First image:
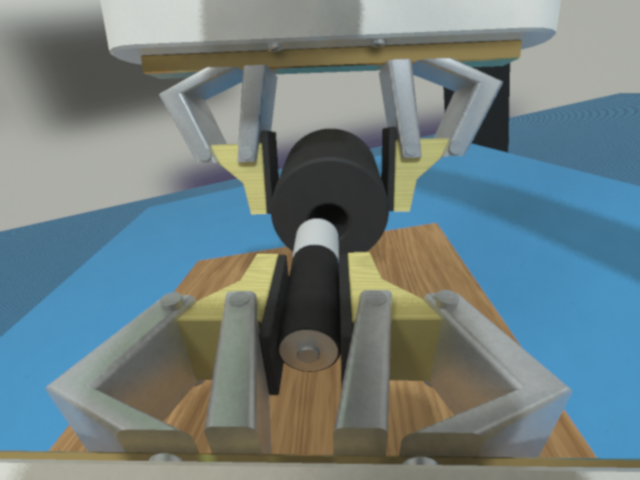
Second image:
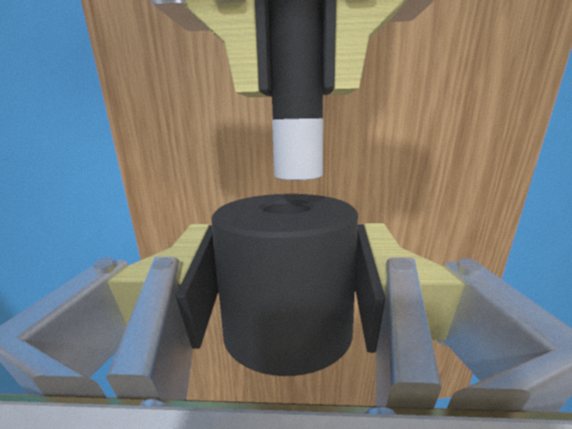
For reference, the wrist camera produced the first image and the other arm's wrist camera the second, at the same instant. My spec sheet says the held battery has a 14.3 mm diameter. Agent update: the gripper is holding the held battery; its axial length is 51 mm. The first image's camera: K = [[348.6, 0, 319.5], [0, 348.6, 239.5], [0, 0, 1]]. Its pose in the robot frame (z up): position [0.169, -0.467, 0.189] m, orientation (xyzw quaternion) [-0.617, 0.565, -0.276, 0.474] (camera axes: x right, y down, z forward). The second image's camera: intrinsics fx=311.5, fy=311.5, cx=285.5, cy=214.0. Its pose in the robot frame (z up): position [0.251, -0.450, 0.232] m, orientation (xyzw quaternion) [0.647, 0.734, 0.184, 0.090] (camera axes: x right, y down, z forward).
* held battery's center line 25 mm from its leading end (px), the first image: [313, 281]
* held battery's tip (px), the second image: [298, 176]
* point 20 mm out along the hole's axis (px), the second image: [284, 139]
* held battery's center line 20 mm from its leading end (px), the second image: [297, 105]
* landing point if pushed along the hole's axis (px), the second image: [298, 205]
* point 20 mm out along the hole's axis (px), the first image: [327, 253]
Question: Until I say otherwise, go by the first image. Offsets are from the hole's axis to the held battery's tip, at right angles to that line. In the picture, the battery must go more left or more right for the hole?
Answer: More right
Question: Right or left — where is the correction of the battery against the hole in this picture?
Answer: Right
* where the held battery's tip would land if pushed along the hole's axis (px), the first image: [318, 224]
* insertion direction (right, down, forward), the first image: [0.03, -0.51, 0.86]
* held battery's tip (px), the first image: [317, 236]
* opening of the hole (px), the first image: [328, 223]
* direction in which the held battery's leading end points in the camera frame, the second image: [0.03, 0.96, 0.28]
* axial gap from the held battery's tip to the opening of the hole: 9.1 mm
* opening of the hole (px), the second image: [286, 206]
